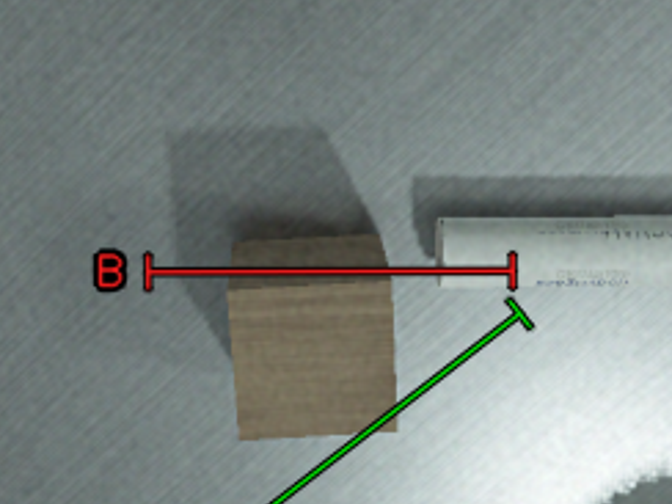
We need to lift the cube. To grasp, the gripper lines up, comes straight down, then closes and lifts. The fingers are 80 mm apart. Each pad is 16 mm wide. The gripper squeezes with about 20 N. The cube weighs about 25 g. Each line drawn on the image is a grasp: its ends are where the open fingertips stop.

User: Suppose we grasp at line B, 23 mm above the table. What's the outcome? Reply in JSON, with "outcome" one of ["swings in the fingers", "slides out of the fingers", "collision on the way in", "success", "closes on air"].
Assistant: {"outcome": "success"}
